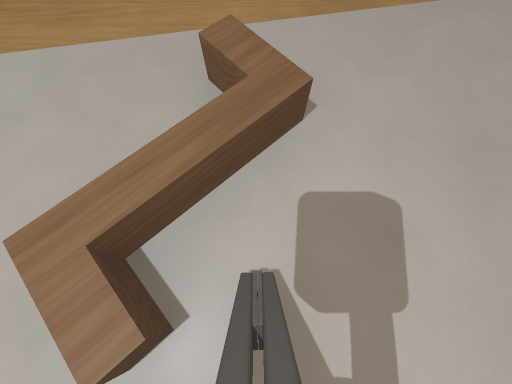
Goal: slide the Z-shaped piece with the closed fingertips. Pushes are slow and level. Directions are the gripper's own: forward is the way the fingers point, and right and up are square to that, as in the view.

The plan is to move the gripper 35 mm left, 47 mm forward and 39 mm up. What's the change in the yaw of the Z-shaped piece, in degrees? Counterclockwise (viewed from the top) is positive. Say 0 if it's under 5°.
0
